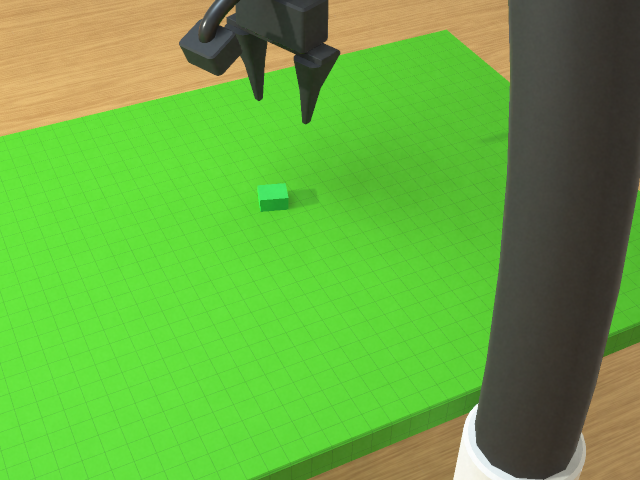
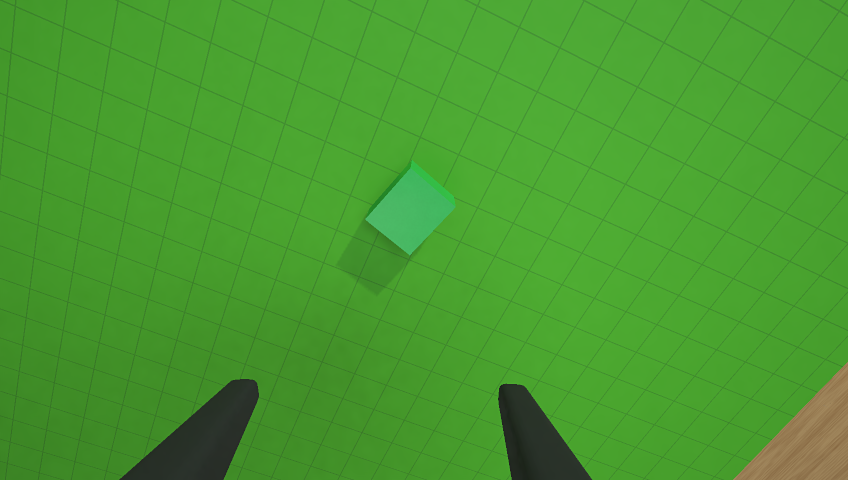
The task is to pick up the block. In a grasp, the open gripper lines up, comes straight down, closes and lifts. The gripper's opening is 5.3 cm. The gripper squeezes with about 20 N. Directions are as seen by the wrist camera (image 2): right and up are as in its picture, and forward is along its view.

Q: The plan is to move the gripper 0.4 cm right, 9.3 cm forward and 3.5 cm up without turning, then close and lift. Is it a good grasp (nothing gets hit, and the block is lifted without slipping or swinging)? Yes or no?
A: No
